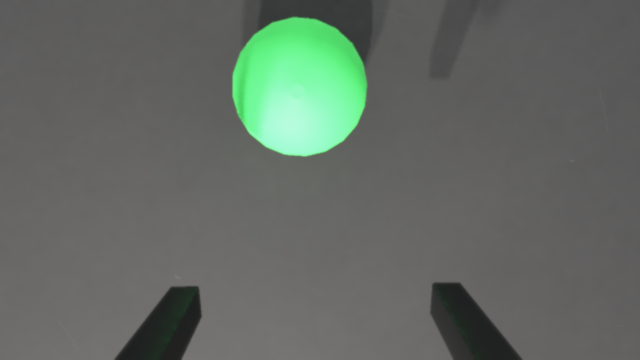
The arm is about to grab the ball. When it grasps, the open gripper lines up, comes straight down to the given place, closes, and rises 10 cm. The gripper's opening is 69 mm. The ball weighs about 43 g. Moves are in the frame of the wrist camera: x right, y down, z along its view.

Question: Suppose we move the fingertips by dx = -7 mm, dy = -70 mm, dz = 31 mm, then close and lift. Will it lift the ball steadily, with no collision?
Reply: Yes

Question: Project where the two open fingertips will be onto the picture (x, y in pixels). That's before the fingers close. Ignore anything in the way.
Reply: [208, 90] and [389, 89]

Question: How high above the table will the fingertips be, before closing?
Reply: 30 mm
